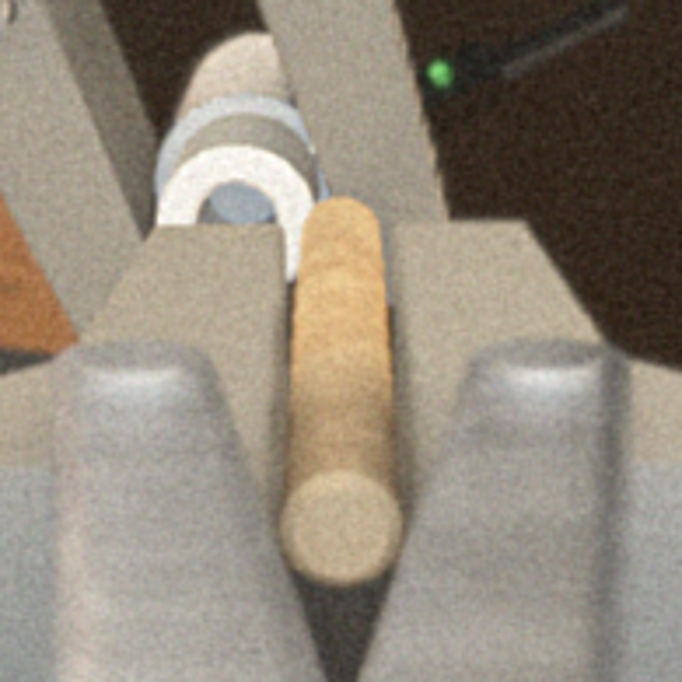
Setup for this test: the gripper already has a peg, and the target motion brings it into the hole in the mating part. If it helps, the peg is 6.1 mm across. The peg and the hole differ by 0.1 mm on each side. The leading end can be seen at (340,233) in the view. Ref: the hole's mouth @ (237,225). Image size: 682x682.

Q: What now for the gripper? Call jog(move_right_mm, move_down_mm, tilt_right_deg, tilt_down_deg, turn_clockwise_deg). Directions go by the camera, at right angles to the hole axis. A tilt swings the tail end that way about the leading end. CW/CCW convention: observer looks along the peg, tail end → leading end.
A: jog(-7.9, -0.6, 0, -1, 0)
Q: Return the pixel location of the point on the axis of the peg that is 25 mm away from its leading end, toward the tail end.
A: (340,329)
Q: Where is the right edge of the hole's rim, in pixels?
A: (278,225)
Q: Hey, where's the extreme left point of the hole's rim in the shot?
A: (195,225)
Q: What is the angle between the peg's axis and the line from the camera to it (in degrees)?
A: 14
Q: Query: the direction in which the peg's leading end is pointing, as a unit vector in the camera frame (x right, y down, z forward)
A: [0.00, -0.26, 0.97]
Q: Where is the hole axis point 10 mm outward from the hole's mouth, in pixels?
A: (229,257)
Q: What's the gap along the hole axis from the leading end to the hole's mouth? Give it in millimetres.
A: Unclear when looking along the axis: about 0 to 12 mm. A side view would help.
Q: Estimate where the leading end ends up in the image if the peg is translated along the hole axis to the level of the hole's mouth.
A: (340,233)
